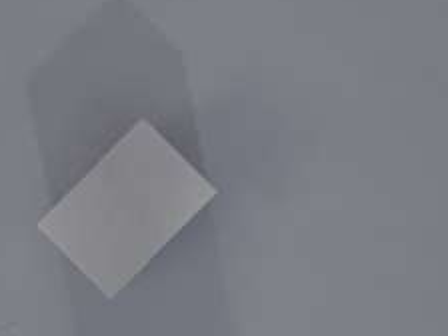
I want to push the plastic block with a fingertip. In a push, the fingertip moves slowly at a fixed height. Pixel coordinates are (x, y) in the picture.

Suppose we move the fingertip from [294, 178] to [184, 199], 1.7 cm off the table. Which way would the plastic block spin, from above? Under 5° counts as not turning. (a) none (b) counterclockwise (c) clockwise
a
